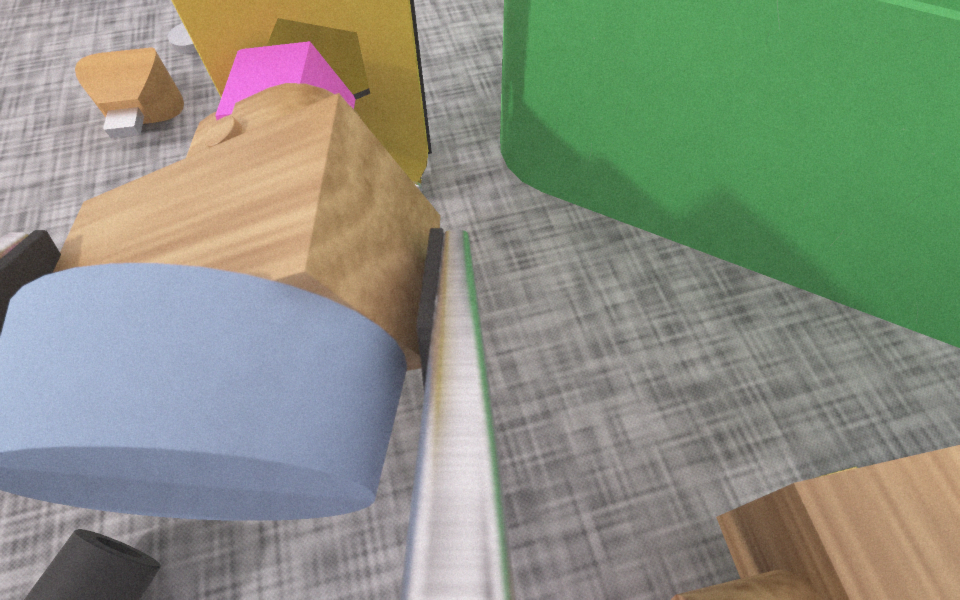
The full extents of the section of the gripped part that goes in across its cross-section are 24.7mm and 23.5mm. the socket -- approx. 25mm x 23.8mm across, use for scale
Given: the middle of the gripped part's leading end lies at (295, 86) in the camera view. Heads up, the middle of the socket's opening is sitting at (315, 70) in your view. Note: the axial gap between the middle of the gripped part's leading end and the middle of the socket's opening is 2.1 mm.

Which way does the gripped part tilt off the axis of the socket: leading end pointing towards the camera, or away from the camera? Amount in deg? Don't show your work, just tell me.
Towards, 2°
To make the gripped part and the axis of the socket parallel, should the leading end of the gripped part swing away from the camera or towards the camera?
Away
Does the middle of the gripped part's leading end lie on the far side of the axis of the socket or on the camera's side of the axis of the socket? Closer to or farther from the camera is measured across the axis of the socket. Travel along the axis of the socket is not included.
Far side
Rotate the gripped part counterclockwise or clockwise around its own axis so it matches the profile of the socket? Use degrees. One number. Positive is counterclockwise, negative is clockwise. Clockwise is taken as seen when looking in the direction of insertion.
-24
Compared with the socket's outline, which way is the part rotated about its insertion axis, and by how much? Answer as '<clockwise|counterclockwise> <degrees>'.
counterclockwise 24
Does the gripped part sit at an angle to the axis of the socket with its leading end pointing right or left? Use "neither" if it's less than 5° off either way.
Right
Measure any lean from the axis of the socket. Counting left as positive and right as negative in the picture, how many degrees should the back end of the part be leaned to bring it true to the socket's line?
-9°
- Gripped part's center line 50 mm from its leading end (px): (247, 279)
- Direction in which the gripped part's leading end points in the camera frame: [0.00, -0.87, 0.50]
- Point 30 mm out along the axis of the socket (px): (316, 171)
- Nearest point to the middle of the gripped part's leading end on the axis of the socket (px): (315, 76)
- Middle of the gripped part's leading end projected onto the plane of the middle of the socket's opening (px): (295, 79)
